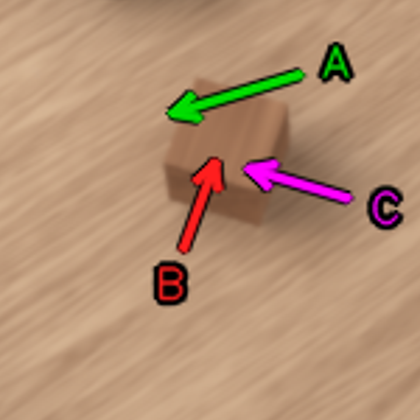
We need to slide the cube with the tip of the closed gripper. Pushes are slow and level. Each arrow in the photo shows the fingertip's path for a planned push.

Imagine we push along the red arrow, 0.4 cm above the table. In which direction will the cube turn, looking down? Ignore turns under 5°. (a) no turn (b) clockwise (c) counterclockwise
b
